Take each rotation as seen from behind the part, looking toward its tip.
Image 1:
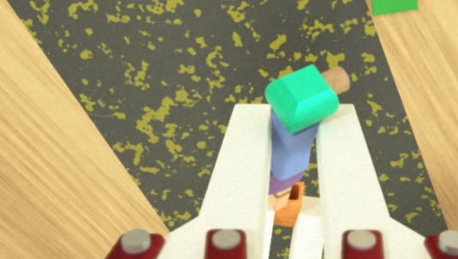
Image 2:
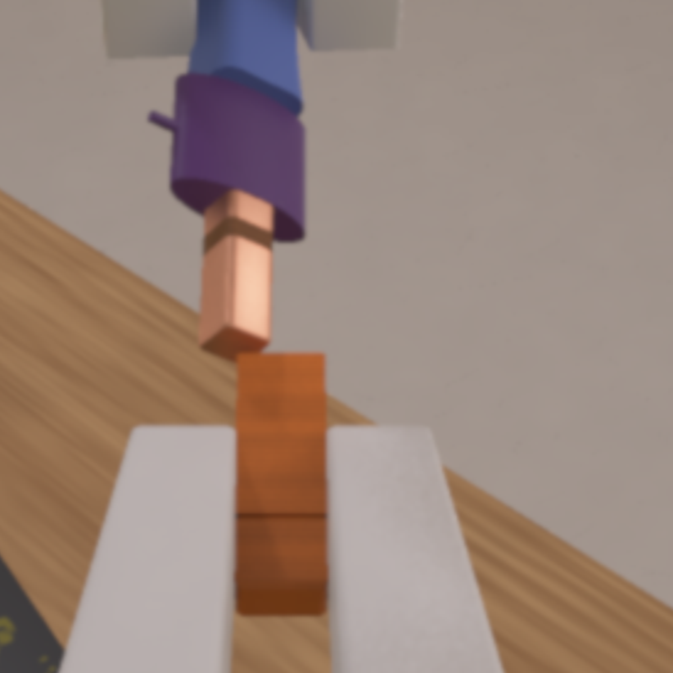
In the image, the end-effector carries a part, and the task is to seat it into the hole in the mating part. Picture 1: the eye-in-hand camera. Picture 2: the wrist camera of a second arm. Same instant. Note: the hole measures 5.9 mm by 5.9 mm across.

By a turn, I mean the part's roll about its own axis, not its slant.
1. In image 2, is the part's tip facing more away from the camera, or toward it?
Toward

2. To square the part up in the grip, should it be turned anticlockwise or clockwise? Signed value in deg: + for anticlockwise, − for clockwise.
-32
